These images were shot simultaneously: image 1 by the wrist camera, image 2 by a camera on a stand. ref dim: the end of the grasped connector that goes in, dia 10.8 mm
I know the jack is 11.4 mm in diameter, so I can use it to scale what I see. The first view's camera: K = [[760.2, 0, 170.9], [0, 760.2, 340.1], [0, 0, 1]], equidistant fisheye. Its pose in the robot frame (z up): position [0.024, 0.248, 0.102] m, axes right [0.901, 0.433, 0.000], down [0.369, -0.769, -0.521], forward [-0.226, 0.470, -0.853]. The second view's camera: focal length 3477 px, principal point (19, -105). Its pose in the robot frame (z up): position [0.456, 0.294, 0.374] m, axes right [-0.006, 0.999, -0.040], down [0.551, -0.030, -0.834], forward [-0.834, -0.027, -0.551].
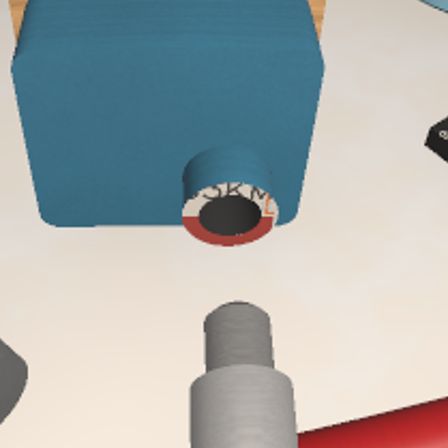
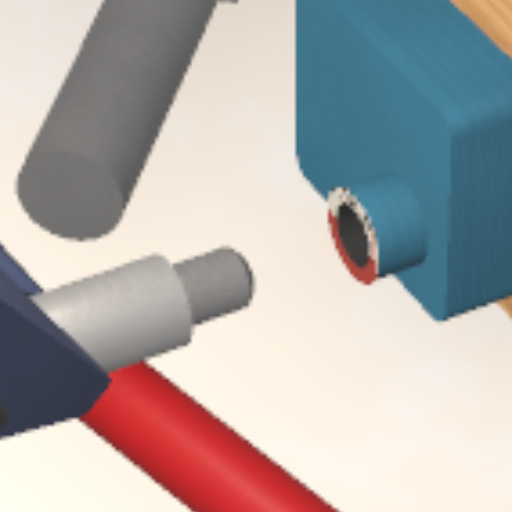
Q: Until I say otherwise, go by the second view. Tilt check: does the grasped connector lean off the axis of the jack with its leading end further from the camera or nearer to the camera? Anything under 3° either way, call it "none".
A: none

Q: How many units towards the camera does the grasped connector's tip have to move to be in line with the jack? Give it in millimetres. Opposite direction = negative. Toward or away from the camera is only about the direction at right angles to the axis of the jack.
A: 0.1

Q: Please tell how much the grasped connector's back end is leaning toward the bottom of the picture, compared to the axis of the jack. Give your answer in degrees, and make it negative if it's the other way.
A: 0
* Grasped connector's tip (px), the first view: (236, 314)
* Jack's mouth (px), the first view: (230, 216)
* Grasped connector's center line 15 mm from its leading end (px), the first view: (241, 396)
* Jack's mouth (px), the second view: (353, 235)
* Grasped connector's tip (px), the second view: (243, 274)
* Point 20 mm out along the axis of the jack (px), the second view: (249, 271)
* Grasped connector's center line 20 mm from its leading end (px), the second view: (137, 311)
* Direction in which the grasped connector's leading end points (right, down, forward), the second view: [0.90, -0.27, 0.34]
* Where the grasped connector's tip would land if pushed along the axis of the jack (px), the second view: (353, 236)
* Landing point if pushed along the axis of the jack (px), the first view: (230, 216)
